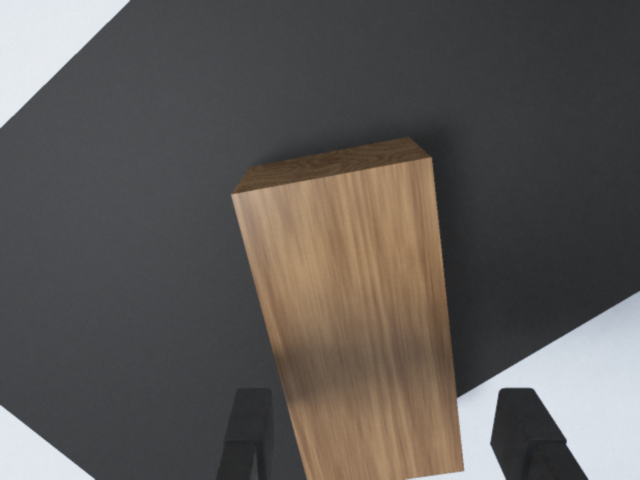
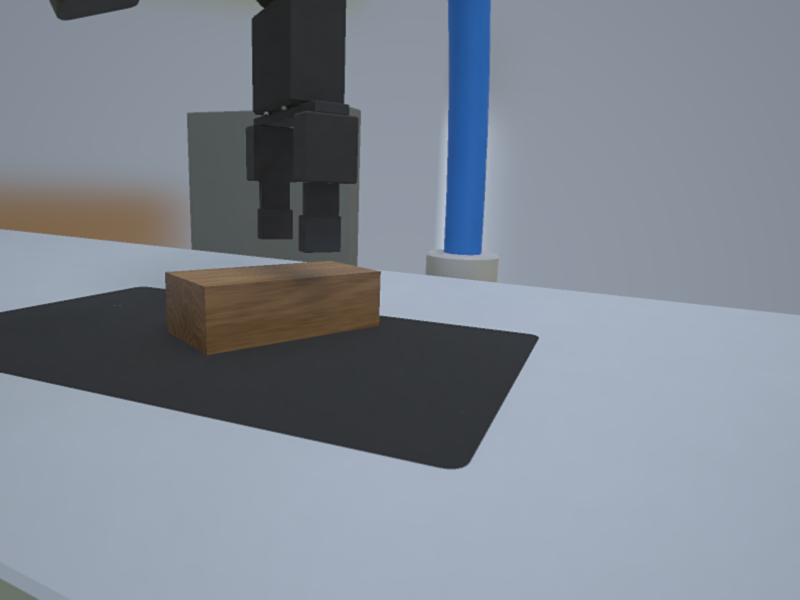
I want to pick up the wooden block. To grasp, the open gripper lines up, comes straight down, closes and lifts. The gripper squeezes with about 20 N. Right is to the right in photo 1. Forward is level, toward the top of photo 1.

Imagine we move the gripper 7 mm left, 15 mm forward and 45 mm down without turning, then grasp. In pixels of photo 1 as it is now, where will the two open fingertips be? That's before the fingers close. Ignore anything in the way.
[265, 307] and [442, 307]

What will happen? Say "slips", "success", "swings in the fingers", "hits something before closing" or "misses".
success

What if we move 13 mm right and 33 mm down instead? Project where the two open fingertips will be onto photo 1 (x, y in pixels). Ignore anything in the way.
[313, 357] and [496, 356]
